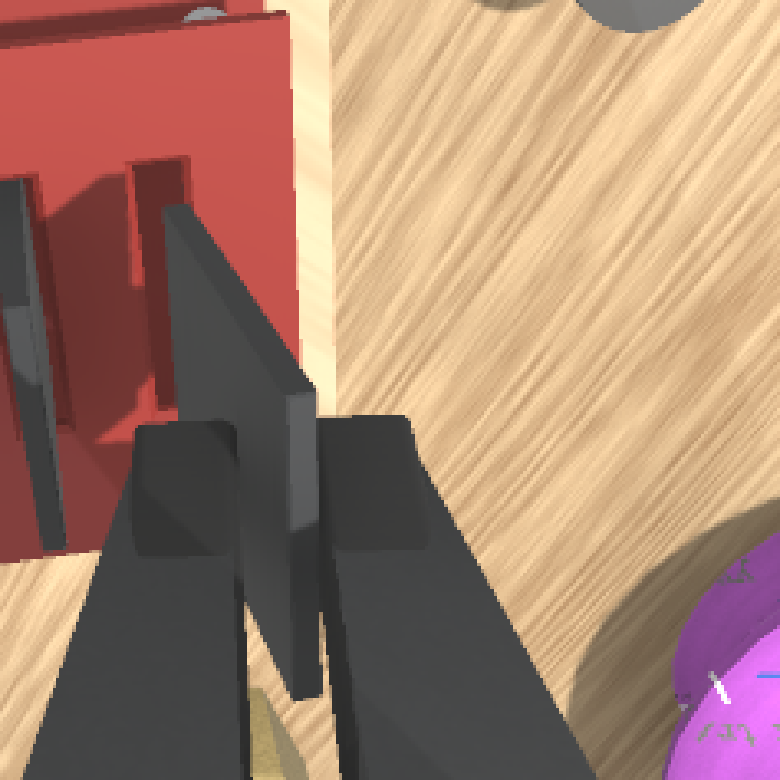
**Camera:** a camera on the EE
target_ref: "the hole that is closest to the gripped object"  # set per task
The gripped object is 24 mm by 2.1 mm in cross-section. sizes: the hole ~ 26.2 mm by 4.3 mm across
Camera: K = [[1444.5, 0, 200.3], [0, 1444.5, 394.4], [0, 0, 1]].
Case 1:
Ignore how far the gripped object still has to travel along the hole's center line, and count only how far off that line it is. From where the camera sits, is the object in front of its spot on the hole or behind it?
in front
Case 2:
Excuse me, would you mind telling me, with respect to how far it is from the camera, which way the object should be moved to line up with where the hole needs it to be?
Farther from the camera
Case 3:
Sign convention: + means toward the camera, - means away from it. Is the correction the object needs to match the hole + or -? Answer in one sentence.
The correction is -.
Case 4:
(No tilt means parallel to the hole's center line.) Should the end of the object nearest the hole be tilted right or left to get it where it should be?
right
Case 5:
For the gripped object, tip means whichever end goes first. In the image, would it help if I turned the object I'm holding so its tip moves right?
Yes
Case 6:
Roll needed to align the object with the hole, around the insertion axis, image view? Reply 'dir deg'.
ccw 2
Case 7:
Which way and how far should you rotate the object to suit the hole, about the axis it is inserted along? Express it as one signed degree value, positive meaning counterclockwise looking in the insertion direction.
+2°
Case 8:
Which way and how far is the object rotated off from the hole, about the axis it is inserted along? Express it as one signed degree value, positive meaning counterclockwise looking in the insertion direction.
-2°
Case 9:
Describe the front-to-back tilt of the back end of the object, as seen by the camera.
Leaning toward the camera
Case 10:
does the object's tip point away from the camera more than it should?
yes
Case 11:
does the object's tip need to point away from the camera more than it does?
no
